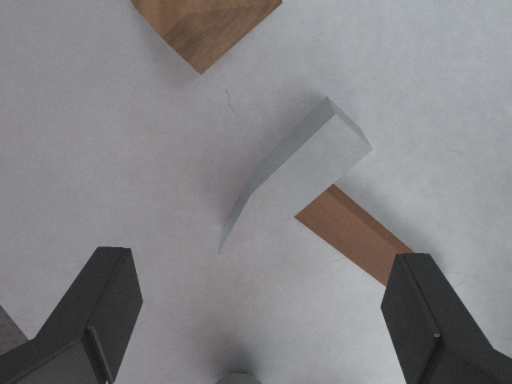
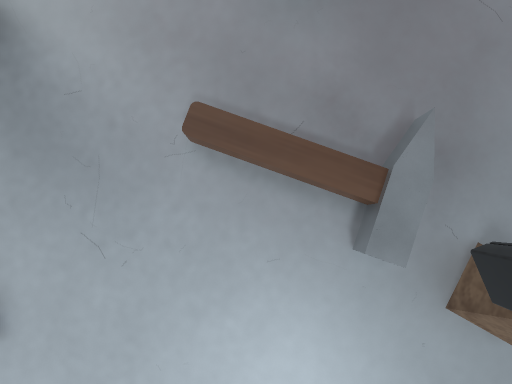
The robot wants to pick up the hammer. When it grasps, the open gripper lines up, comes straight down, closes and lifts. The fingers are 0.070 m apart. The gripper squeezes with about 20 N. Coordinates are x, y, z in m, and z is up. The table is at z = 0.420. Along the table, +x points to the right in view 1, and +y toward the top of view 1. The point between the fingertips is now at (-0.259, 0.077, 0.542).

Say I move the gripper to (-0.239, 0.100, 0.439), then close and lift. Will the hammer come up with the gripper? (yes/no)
no
